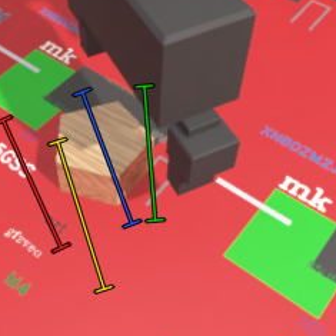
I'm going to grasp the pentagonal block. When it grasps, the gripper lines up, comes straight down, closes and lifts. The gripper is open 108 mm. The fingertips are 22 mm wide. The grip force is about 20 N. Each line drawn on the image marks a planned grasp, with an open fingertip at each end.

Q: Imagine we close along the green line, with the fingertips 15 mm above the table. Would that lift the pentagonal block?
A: No.
